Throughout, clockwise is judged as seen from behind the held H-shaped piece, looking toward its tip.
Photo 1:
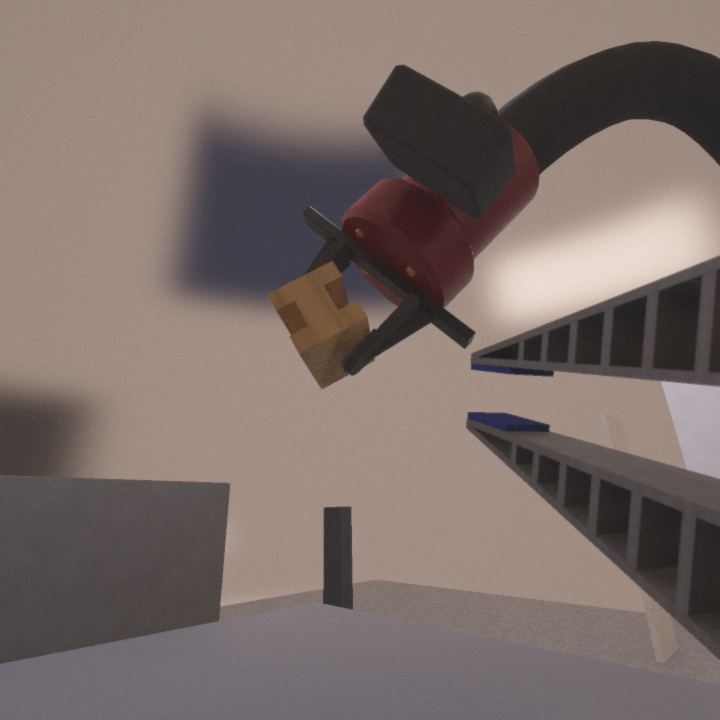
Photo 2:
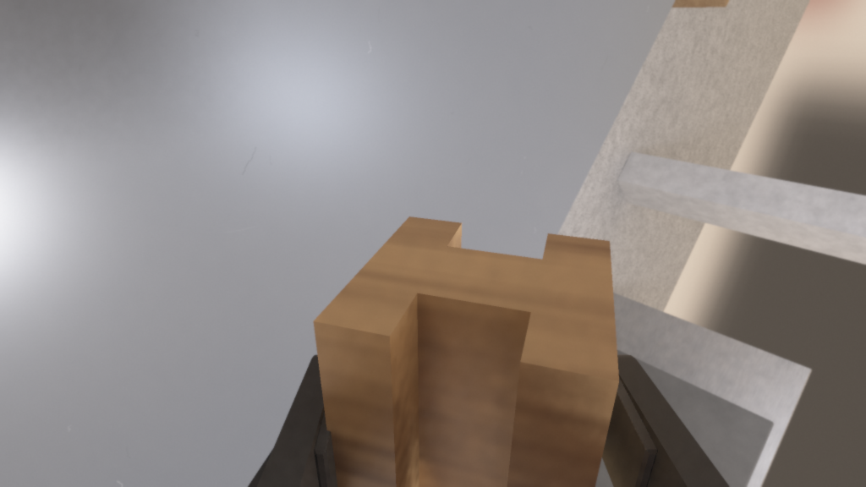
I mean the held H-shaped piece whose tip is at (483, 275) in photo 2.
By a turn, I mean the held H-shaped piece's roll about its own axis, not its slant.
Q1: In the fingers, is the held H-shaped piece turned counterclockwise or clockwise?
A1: counterclockwise
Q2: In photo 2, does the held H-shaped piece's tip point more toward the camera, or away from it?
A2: toward
